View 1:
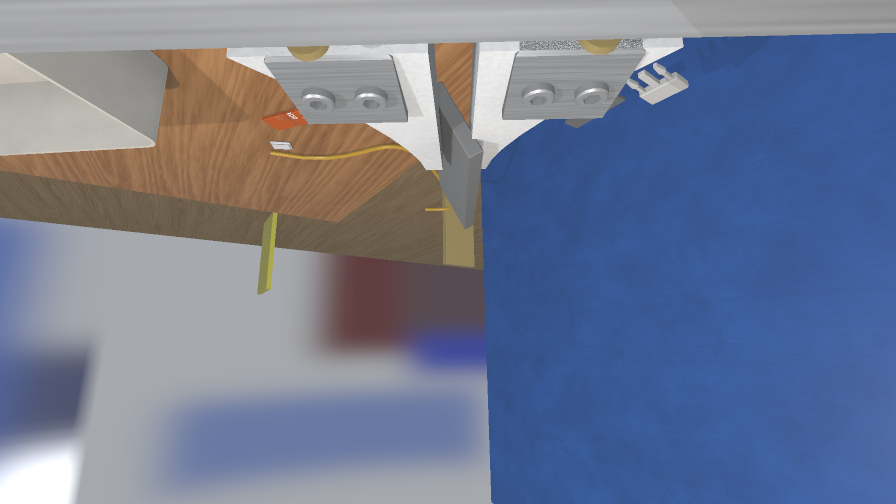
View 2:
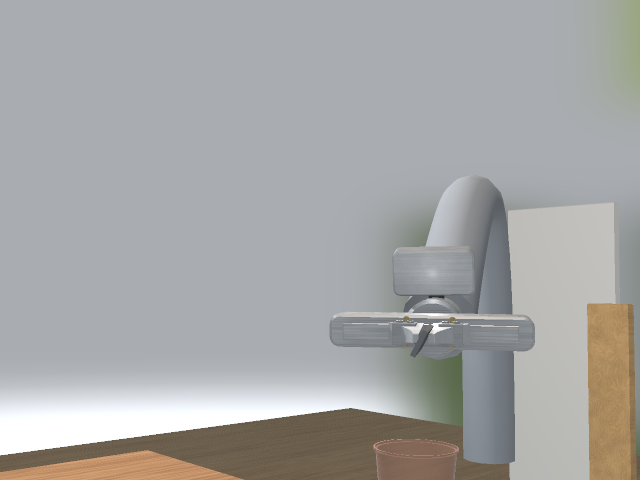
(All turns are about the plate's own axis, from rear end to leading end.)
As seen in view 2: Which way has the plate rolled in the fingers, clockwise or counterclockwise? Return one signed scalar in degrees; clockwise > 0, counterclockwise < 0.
28
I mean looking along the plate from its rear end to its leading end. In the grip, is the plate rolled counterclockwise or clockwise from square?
counterclockwise
